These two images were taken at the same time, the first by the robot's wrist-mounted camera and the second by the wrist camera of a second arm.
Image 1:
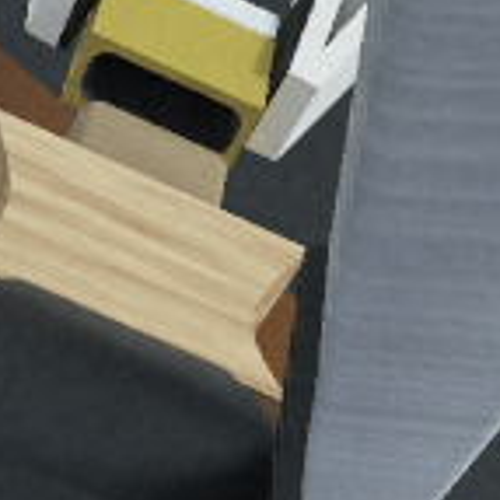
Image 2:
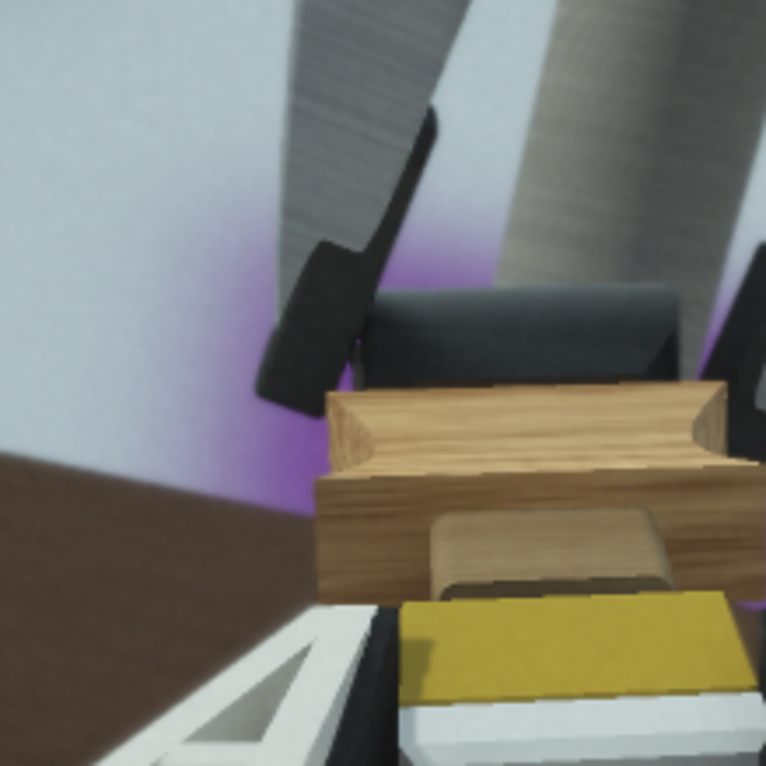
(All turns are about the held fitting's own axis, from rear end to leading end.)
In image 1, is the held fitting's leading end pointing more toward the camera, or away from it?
Away

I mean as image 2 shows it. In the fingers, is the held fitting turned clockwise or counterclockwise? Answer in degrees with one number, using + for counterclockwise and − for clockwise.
23

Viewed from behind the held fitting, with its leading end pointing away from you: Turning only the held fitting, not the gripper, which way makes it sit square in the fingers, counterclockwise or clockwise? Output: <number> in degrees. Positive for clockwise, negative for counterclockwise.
-23
